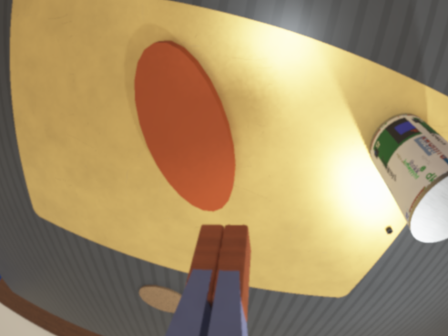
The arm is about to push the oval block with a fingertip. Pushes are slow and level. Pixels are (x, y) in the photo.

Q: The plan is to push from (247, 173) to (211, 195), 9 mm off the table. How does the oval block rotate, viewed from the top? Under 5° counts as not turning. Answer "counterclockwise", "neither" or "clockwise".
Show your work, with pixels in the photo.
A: In the photo, it goes mostly left.
The center of mass is at (186, 134).
The push's line passes below the center of mass.
Pushing left, below the center of mass, turns it clockwise.
Answer: clockwise
